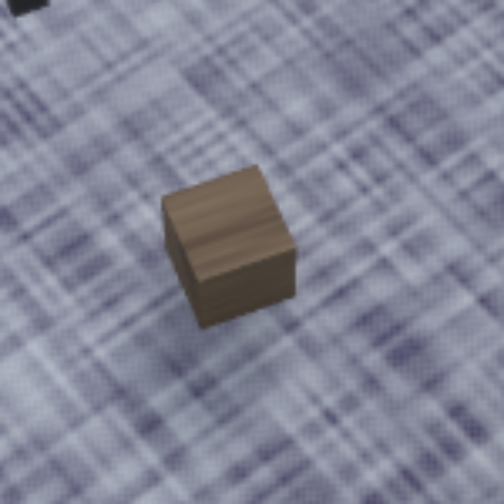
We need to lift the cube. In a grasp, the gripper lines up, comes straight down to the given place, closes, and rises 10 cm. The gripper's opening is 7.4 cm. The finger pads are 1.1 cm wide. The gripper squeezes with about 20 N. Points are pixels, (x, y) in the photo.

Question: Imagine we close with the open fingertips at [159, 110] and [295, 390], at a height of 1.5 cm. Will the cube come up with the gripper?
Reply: Yes.
